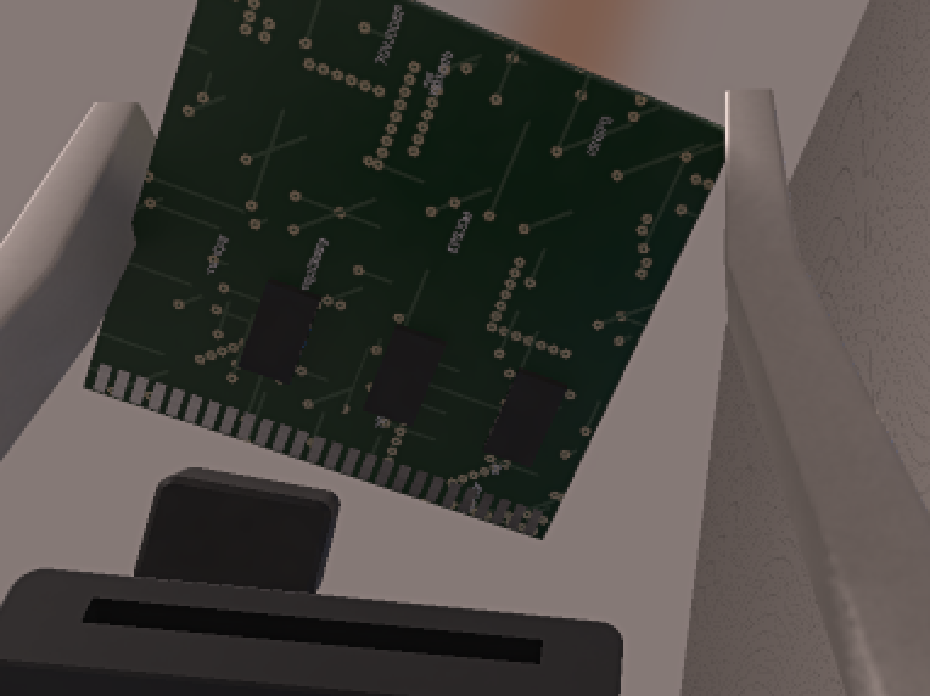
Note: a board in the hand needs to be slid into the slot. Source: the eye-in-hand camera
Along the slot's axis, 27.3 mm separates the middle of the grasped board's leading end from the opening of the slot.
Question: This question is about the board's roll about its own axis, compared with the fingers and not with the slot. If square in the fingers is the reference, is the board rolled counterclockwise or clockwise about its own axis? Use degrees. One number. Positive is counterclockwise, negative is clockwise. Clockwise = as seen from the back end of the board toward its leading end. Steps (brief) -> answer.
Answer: Across its leading end, its midline runs from [91, 387] to [537, 535]
Square in the fingers, that would run from [97, 380] to [535, 543]
So it's rolled about 3° counterclockwise
Answer: 3
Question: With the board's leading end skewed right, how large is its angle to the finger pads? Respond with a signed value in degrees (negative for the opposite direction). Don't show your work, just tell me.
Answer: -26
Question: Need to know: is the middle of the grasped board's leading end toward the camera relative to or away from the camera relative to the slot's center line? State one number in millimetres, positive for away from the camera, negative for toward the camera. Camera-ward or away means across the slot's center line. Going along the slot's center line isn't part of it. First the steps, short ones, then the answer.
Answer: Leading end at [322, 463], slot at [318, 631]
Gap along the axis ≈ 27.3 mm
Pushed straight in, it lands at [326, 607]
Its miss has a component of 22.6 px away from the camera
Scale that way ≈ 6.93 px/mm
Offset = 22.6 / 6.93 = 3.3 mm
Answer: 3.3
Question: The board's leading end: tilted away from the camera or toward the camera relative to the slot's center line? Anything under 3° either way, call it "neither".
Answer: Toward
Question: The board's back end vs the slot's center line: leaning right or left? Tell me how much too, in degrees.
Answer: 18° right
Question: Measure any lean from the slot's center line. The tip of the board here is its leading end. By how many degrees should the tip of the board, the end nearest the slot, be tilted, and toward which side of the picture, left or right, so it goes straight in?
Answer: 18° to the right
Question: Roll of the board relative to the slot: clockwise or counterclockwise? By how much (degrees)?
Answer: 2° clockwise
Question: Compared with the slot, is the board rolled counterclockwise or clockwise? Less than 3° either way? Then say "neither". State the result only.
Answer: neither
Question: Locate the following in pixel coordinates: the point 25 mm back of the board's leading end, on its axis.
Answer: [391, 285]
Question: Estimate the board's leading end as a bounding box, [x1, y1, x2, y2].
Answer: [88, 383, 538, 539]
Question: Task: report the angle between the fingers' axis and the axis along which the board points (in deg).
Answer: 111
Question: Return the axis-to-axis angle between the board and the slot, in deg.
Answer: 20
